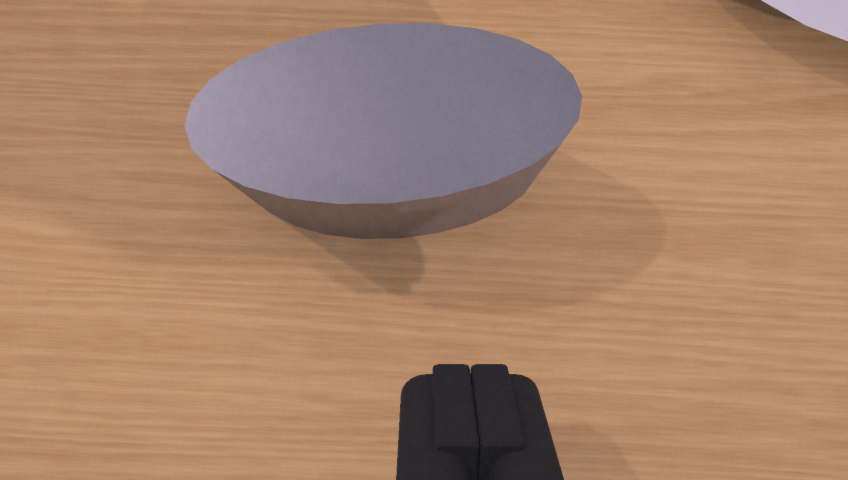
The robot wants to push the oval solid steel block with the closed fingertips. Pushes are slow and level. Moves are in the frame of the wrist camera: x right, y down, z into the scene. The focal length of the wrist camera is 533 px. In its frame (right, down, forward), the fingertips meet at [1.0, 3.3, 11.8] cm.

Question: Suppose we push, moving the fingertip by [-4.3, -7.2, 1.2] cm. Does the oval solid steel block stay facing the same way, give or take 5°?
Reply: No.
